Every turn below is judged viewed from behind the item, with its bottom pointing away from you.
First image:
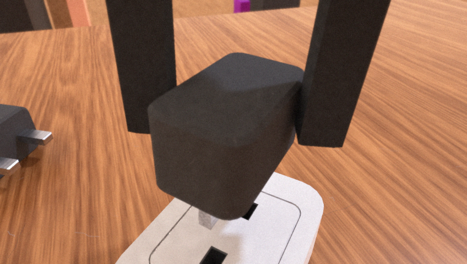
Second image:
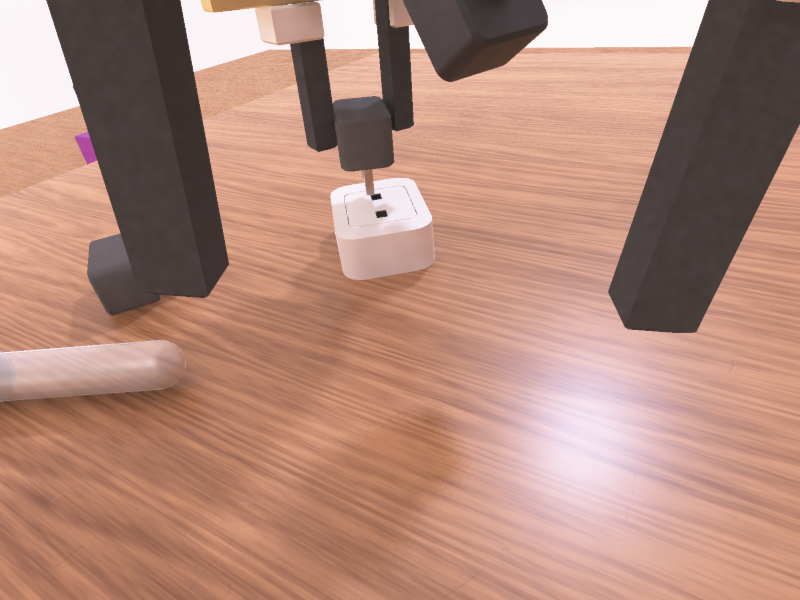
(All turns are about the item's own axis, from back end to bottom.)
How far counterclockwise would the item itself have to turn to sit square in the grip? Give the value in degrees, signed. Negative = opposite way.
26

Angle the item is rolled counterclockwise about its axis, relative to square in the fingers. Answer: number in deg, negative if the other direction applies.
-26
